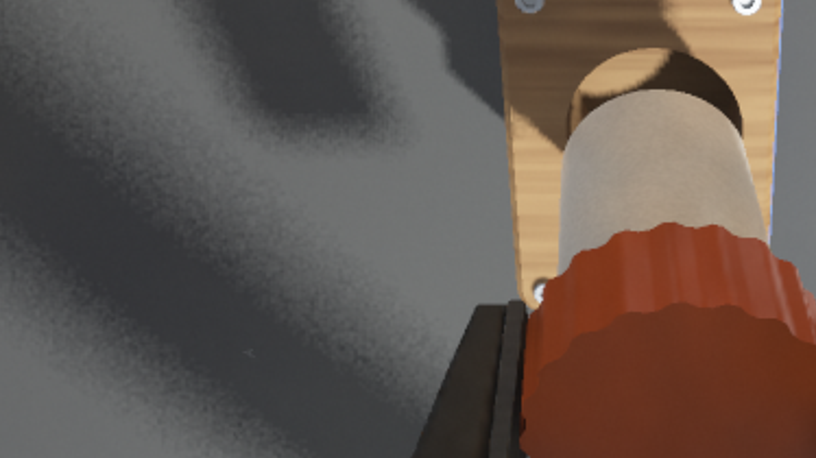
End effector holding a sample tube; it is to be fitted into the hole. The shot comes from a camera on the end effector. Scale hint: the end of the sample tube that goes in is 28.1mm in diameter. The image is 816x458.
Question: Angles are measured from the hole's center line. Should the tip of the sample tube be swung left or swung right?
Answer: It should be swung right.
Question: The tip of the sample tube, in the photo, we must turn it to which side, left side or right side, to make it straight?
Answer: right
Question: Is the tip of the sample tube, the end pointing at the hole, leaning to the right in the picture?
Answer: No
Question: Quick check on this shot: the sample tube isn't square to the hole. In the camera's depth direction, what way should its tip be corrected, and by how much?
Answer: Away from the camera, 5°
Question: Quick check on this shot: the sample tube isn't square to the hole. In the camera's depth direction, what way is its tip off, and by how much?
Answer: Toward the camera, 5°
